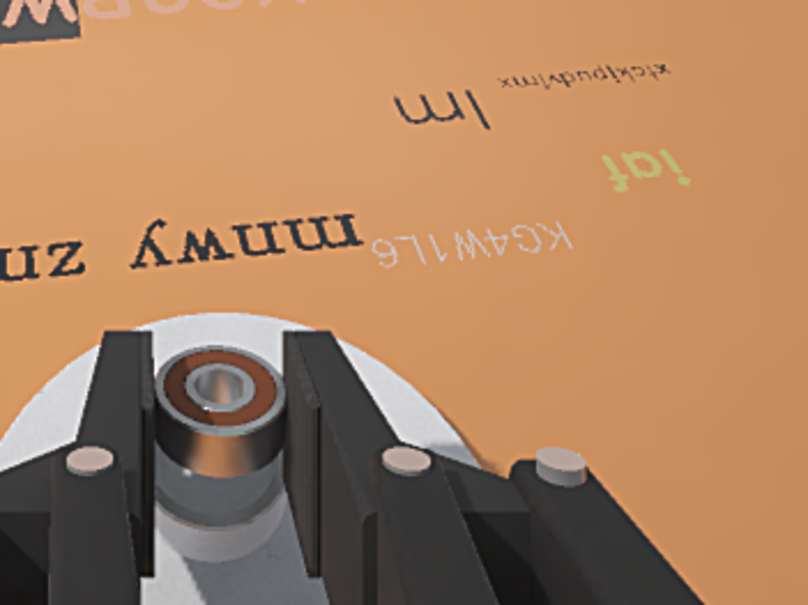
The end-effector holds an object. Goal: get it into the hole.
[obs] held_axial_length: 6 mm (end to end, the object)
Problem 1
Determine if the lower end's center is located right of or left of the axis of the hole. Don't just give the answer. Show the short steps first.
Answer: Lower end at [218, 427], hole at [211, 447]
Gap along the axis ≈ 8.6 mm
Pushed straight in, it lands at [216, 461]
Its miss has a component of 5.6 px right
Scale that way ≈ 7.17 px/mm
Offset = 5.6 / 7.17 = 0.8 mm
=> right
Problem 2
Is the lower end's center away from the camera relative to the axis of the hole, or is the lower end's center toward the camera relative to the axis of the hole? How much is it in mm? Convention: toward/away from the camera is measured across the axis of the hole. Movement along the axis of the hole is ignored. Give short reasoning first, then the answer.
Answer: Lower end at [218, 427], hole at [211, 447]
Gap along the axis ≈ 8.6 mm
Pushed straight in, it lands at [216, 461]
Its miss has a component of 13.7 px toward the camera
Scale that way ≈ 6.94 px/mm
Offset = 13.7 / 6.94 = 2.0 mm
=> toward, 2.0 mm
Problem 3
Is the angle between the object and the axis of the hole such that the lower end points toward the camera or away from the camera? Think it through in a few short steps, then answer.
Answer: If it were straight, the object would be seen about 30° from end-on
It's seen about 50° from end-on
Its tail end leans 50 - 30 = 20° away from the camera, so its lower end points toward the camera
=> toward
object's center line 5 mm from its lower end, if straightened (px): [220, 406]
